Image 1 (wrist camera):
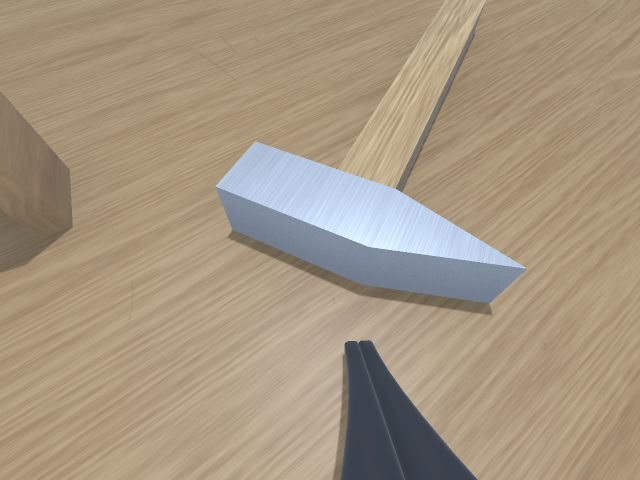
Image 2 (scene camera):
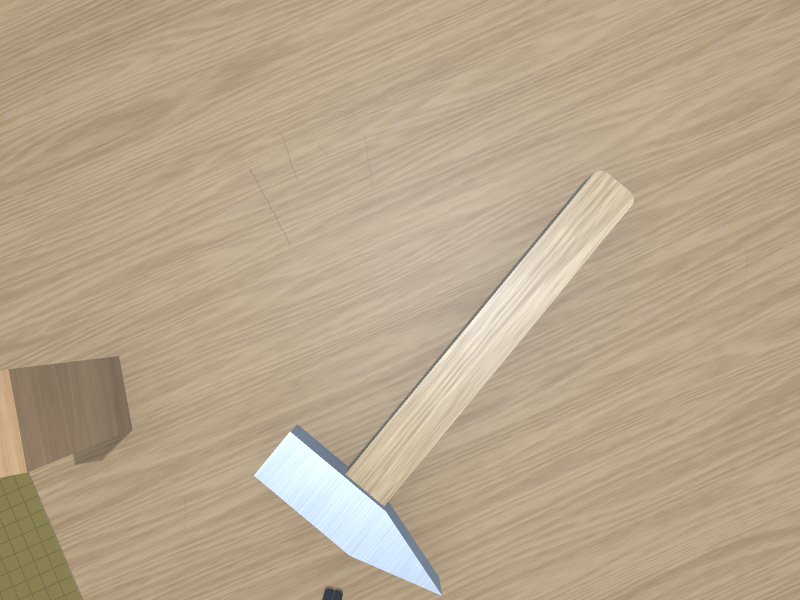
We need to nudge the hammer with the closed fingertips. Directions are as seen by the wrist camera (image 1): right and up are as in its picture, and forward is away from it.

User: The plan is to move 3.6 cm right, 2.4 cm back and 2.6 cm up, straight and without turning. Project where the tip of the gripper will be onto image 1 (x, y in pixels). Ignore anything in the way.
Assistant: (489, 282)

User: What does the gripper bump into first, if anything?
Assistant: Nothing

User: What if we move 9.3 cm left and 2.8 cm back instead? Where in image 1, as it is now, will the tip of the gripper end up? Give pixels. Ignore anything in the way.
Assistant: (38, 377)
